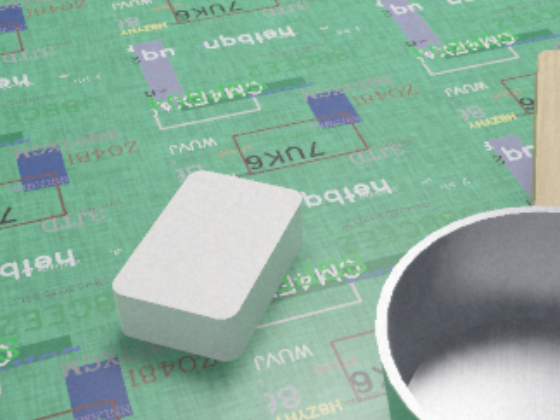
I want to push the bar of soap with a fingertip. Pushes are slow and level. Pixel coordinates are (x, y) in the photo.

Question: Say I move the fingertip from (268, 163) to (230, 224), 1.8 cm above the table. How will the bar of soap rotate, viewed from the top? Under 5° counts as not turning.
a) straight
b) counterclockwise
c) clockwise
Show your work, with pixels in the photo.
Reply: In the photo, it goes mostly down.
The center of mass is at (213, 260). Projected to the push's height, it's at (212, 251).
The push's line passes through the center of mass.
Pushing down, through the center of mass, slides it with almost no turn.
Answer: a
